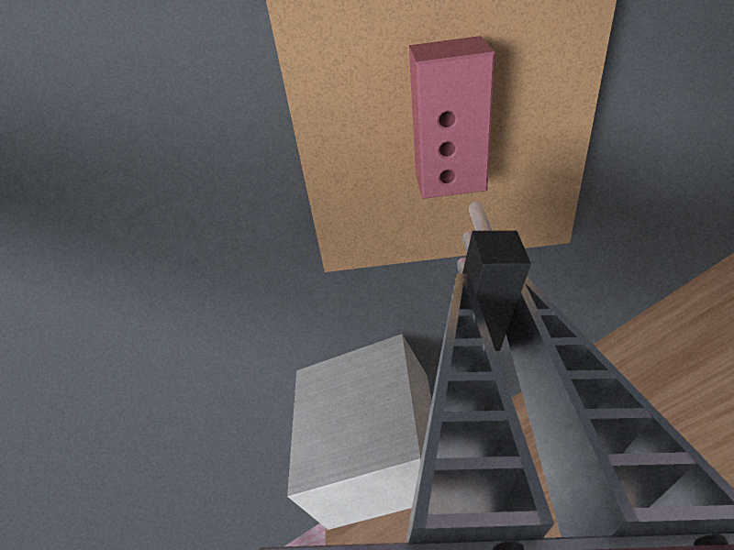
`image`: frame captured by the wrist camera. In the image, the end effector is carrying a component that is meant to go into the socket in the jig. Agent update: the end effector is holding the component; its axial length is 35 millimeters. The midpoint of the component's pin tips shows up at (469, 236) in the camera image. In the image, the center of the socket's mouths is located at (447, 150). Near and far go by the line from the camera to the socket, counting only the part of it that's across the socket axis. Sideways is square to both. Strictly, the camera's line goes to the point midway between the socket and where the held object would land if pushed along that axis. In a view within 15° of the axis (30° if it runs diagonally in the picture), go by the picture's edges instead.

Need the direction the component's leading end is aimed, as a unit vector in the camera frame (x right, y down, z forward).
[-0.04, -0.68, 0.73]
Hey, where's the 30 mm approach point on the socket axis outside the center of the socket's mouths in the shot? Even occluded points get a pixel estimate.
(463, 188)
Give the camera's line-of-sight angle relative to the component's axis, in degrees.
41.0
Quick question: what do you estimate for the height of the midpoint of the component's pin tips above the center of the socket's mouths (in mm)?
40.3
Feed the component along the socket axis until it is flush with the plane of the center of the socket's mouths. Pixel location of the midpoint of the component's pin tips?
(447, 179)
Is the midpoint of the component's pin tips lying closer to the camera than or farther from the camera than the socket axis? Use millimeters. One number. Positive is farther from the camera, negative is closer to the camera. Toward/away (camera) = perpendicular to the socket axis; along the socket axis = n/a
12.1
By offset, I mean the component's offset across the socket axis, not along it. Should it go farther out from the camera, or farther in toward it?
Farther in toward the camera, 12.1 mm.
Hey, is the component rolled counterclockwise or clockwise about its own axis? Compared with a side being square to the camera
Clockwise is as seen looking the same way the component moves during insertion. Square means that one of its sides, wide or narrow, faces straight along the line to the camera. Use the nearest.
Clockwise
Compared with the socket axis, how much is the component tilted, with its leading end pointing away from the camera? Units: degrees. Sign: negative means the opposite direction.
-3.1
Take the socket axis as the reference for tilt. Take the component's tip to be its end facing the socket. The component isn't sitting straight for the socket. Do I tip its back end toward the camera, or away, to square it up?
Toward
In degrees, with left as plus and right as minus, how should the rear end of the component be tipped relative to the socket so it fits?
-2.2°
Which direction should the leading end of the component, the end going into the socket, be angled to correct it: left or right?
left
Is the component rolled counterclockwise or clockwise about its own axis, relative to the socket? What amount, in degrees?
8.2° clockwise
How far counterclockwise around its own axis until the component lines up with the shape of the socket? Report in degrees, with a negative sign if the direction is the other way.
8.2
